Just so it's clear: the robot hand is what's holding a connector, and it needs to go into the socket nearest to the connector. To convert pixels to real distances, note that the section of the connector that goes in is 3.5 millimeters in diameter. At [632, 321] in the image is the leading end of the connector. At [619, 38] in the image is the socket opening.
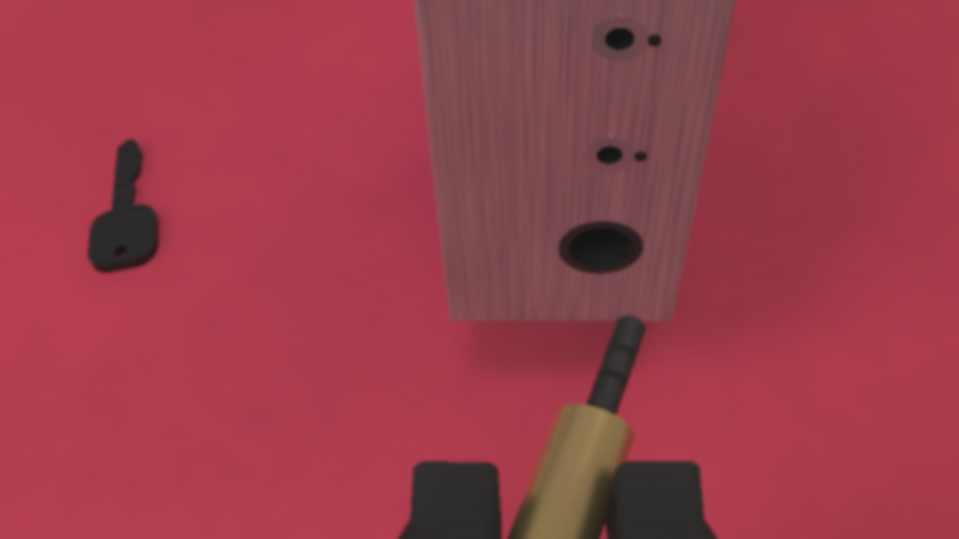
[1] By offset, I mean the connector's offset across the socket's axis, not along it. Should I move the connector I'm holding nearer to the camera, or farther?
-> I should move it nearer.

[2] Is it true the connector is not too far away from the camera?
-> No

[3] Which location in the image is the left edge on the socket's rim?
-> [604, 40]

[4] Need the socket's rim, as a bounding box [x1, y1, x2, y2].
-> [604, 27, 634, 50]

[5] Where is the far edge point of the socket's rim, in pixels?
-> [620, 50]

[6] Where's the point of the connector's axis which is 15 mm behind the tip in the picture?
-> [592, 434]

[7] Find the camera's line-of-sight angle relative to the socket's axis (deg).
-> 40

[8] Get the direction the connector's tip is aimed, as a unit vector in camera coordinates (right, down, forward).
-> [0.34, -0.81, 0.48]

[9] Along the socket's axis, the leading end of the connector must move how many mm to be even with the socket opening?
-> 47 mm

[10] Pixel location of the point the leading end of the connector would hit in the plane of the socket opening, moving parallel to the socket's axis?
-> [611, 50]

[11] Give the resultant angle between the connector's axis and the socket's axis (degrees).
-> 20
